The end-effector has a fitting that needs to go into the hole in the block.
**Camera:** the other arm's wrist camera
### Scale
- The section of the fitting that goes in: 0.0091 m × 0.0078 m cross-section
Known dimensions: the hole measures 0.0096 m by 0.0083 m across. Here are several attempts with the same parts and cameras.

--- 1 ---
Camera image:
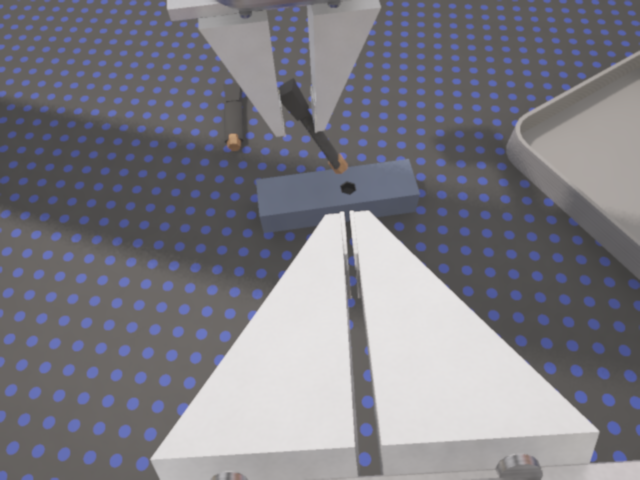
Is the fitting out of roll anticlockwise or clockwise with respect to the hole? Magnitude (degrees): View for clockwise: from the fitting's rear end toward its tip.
6° clockwise
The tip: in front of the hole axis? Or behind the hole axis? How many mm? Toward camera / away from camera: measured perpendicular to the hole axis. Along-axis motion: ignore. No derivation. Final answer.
2.9 mm behind
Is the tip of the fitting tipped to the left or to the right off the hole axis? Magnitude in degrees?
30° right
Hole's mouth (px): (348,187)
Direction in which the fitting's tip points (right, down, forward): [0.52, 0.61, 0.60]

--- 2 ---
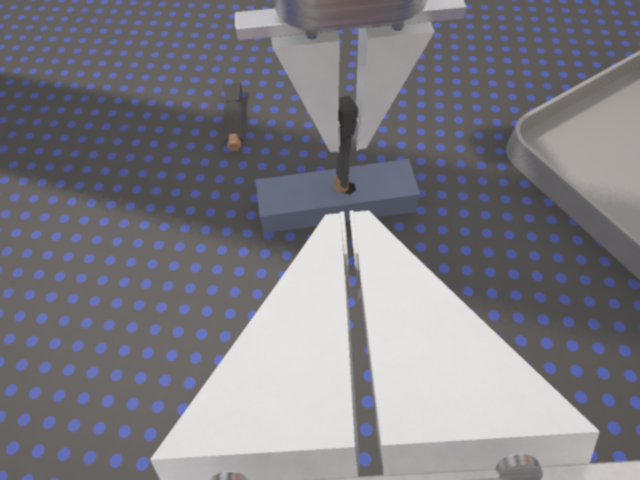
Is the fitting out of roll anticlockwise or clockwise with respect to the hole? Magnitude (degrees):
12° anticlockwise
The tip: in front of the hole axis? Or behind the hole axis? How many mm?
0.6 mm in front
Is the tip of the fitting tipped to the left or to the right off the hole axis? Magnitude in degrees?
2° left
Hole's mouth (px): (348,187)
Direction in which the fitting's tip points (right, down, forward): [-0.01, 0.64, 0.77]

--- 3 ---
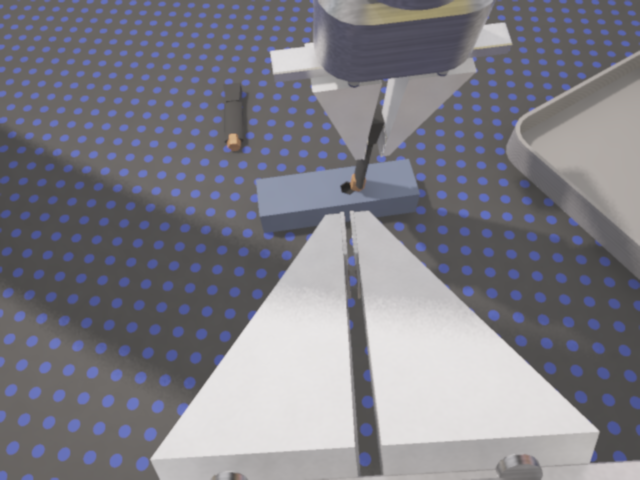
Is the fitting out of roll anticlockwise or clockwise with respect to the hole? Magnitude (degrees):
0°
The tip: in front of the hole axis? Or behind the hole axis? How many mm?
1.2 mm behind
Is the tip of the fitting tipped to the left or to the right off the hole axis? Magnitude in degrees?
6° left
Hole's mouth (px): (348,187)
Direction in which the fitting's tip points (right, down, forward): [-0.07, 0.52, 0.85]

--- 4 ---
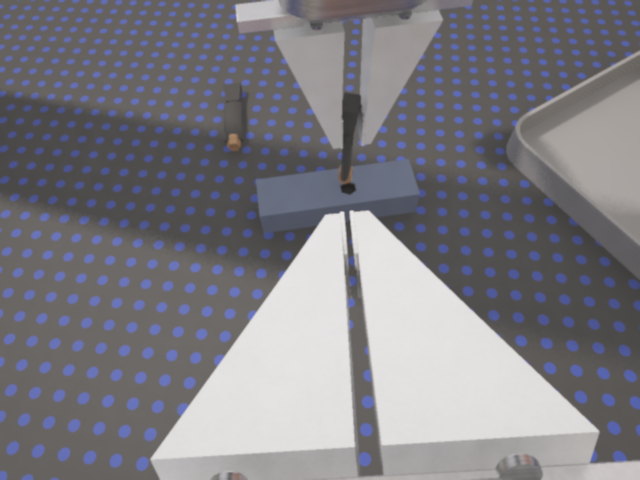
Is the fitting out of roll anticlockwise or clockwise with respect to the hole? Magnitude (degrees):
20° clockwise
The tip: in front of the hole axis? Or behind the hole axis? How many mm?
2.1 mm behind
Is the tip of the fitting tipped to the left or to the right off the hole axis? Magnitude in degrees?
2° left
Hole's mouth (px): (348,187)
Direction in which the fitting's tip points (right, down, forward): [0.00, 0.52, 0.85]

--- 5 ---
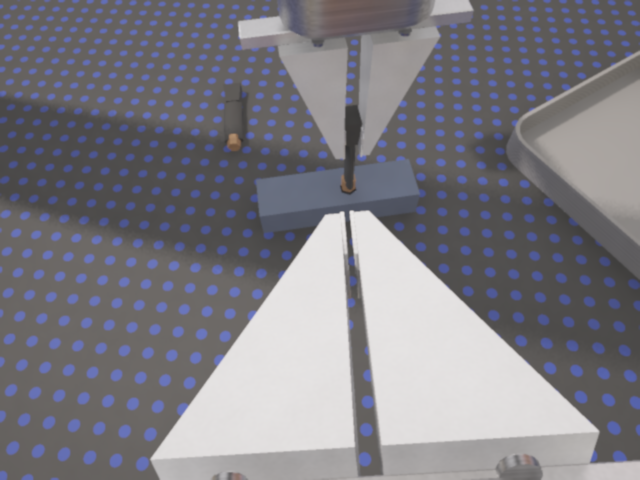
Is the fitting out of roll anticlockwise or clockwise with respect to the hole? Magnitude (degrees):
0°
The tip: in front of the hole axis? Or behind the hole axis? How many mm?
0.0 mm
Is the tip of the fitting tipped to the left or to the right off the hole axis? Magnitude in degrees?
0°
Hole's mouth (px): (348,187)
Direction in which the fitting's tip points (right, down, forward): [0.03, 0.50, 0.86]

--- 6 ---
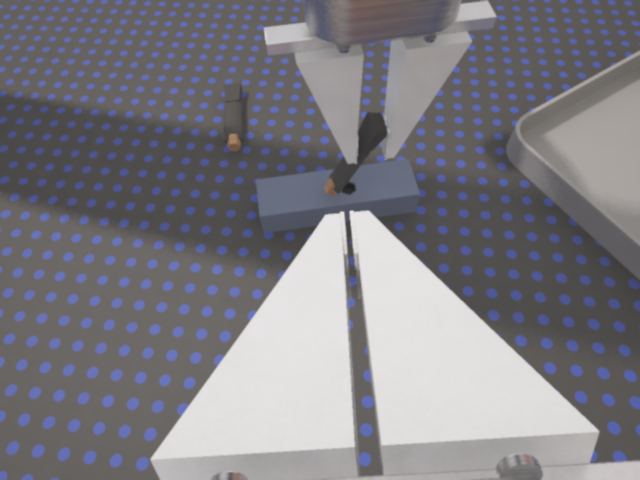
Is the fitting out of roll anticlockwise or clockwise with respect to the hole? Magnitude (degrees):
14° anticlockwise
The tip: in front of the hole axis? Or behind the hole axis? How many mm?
3.1 mm in front
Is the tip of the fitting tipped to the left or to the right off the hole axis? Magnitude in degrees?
25° left
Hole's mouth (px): (348,187)
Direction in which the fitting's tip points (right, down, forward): [-0.40, 0.50, 0.77]

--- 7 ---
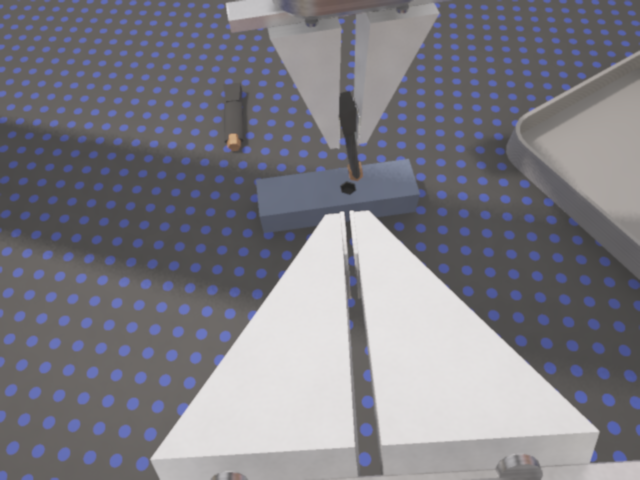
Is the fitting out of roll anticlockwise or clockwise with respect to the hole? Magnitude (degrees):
3° anticlockwise
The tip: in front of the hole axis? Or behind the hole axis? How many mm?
0.9 mm behind
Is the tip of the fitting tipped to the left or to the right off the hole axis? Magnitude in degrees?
8° right
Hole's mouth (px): (348,187)
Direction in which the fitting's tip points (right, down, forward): [0.17, 0.48, 0.86]

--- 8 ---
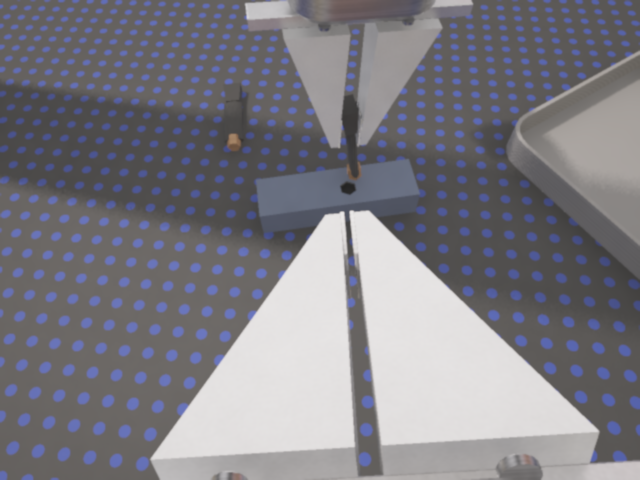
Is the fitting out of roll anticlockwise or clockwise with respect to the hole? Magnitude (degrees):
2° anticlockwise
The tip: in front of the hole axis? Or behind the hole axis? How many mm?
9.8 mm behind
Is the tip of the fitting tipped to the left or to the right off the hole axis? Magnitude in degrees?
6° right
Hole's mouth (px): (348,187)
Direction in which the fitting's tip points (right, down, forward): [0.13, 0.48, 0.87]
